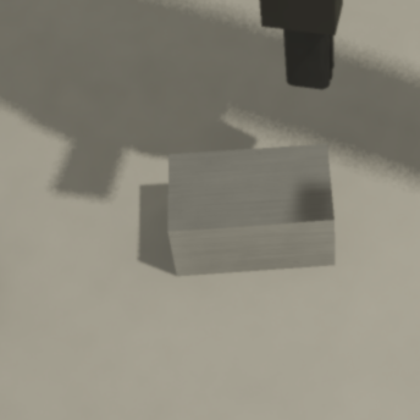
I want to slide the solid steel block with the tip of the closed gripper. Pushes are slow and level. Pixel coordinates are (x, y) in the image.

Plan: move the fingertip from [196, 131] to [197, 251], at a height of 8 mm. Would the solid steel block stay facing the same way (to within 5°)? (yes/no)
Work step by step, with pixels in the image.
In the image, it goes mostly down.
The center of mass is at [252, 210]. Projected to the push's height, it's at [253, 223].
The push's line passes left of the center of mass.
Pushing down, left of the center of mass, turns it counterclockwise.
Answer: no
